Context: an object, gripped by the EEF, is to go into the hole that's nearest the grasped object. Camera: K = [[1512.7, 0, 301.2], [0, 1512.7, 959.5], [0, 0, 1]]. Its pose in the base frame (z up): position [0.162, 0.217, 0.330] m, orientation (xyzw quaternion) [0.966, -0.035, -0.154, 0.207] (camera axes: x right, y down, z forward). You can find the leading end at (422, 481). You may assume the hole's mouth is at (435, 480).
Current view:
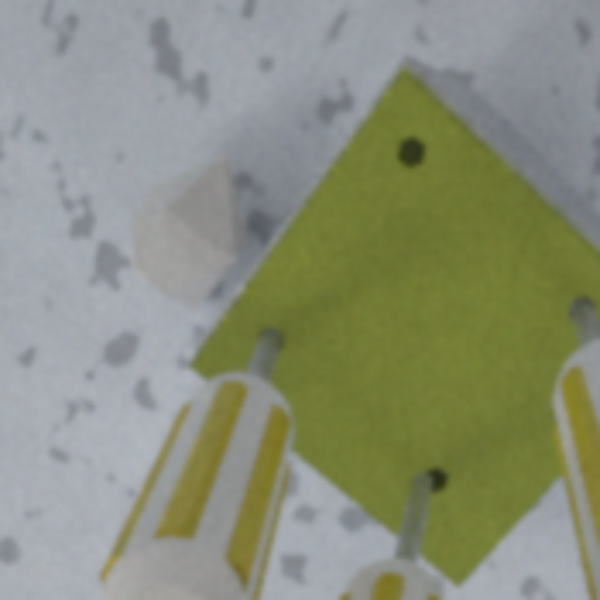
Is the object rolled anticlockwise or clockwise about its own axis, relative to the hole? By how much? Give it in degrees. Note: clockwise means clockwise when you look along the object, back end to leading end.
Hard to tell from this view: probably between 24.0 degrees clockwise and 13.0 degrees anticlockwise. A closer look or another angle would help.

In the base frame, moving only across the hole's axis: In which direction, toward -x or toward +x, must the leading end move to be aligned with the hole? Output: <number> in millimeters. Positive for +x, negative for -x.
2.2

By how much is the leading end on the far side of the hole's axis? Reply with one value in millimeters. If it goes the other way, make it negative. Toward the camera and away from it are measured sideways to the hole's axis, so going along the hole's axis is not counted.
-0.4

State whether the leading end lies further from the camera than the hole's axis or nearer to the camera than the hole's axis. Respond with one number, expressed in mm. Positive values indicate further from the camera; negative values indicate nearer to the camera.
-0.4

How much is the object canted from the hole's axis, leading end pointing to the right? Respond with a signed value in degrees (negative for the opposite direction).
3.9

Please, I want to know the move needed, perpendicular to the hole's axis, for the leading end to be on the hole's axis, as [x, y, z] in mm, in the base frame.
[2.2, -0.6, -0.5]

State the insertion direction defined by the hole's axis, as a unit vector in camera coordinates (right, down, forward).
[0.07, -0.58, 0.81]

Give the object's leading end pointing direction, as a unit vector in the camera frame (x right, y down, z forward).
[0.14, -0.59, 0.80]

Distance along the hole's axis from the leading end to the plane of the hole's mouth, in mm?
1.8 mm

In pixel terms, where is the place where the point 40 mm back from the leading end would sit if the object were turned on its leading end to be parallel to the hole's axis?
(420, 565)

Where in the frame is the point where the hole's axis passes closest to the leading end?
(435, 483)

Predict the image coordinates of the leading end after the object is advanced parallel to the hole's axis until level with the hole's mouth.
(422, 478)
